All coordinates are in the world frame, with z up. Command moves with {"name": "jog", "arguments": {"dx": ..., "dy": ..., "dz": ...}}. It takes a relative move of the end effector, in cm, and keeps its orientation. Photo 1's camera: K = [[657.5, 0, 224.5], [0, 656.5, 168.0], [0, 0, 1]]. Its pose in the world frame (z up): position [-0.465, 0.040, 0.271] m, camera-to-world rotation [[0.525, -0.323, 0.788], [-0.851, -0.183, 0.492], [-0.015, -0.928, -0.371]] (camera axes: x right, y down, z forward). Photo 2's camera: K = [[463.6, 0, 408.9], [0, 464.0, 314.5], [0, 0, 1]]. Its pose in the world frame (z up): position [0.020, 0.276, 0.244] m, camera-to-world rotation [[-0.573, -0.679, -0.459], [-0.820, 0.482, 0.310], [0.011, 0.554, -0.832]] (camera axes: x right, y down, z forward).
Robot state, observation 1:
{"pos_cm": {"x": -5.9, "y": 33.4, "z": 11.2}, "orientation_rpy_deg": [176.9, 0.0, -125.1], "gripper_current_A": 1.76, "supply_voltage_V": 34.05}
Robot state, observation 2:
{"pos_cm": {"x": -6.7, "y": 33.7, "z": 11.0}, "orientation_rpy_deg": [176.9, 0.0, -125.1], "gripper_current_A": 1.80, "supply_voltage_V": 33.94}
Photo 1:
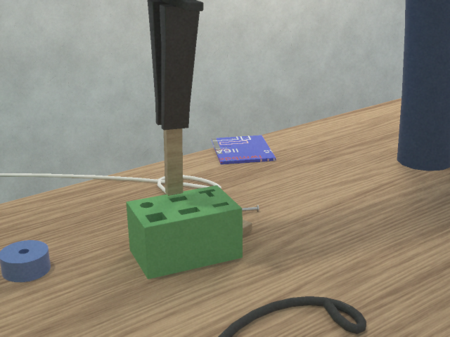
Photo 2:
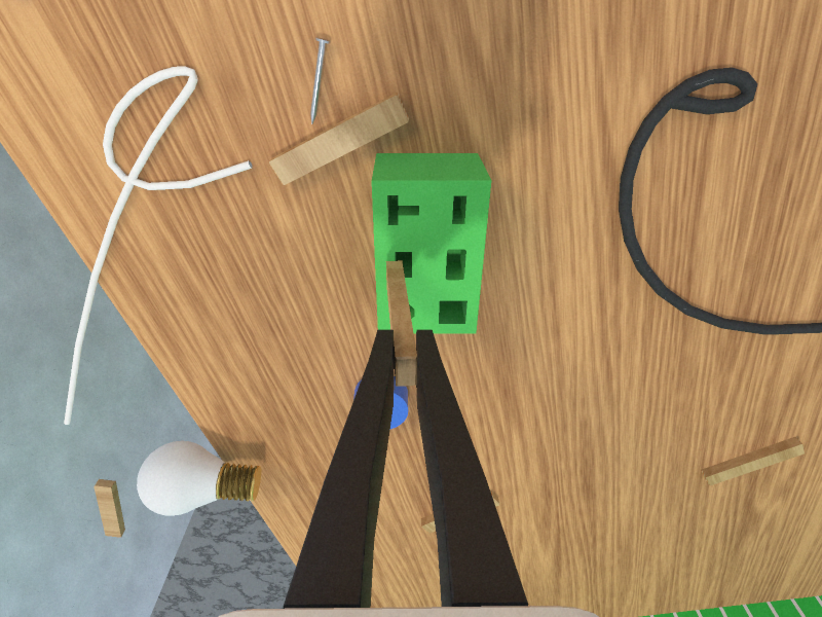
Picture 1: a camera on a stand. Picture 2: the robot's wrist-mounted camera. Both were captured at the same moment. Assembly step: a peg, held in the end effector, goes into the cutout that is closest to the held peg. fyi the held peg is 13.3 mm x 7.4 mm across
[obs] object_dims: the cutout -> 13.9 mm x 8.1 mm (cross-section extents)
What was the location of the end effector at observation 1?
{"x": -5.9, "y": 33.4, "z": 11.2}
